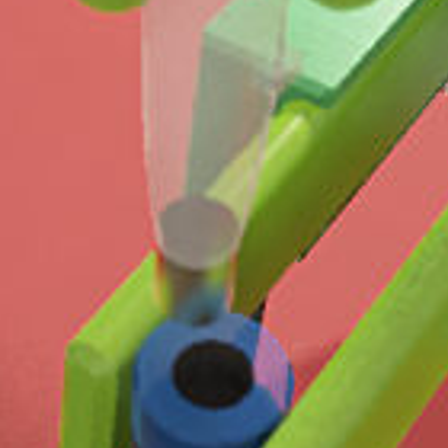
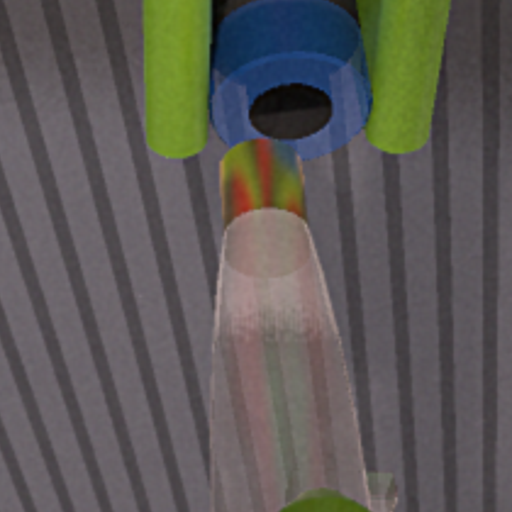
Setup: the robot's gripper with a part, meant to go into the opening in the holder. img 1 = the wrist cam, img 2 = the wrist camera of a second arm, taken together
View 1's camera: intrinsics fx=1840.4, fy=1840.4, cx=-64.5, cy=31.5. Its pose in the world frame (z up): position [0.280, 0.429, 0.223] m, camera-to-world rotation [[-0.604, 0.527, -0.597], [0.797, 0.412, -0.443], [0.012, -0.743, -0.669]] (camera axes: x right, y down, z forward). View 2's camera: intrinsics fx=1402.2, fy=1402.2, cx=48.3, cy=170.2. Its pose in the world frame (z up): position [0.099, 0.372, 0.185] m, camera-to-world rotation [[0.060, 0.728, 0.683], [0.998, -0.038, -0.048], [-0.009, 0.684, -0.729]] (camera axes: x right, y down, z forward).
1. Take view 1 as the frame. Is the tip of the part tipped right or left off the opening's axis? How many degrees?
Left, 1°
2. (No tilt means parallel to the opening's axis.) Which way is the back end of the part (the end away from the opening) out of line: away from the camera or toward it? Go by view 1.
Away from the camera
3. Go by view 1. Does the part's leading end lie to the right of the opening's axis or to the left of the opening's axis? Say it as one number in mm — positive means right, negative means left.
-2
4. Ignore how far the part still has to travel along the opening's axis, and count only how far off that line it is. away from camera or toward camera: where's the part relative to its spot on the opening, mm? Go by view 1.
away from camera, 3 mm
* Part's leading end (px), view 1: [192, 297]
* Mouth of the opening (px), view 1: [213, 374]
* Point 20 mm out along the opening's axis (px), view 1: [221, 239]
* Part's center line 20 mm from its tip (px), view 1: [204, 141]
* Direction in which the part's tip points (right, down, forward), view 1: [0.05, 0.73, 0.68]
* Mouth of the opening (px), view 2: [290, 112]
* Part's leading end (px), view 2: [260, 165]
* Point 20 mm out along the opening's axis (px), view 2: [312, 295]
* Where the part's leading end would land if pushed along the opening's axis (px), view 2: [254, 101]
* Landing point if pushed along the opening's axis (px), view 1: [190, 345]
